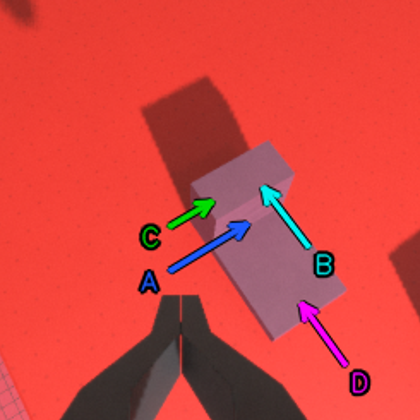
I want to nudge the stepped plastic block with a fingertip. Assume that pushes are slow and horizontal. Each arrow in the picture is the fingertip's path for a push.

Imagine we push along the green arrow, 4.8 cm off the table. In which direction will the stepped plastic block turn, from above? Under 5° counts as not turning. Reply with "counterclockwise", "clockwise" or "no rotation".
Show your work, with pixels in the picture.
The push goes from (170, 226) to (211, 202).
In the picture, it goes mostly right.
The center of mass is at (251, 223). Projected to the push's height, it's at (257, 205).
The push's line passes above the center of mass.
Pushing right, above the center of mass, turns it clockwise.
Answer: clockwise
